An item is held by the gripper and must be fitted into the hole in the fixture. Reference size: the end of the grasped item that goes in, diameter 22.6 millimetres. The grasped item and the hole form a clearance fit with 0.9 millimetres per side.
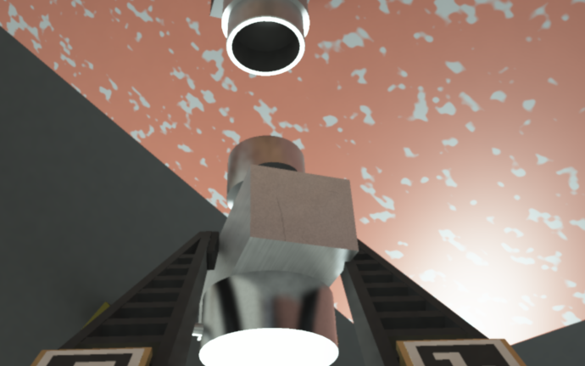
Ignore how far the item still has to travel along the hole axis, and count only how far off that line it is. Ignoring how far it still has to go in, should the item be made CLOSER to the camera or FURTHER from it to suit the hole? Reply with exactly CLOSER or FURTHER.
FURTHER

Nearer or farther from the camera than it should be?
nearer
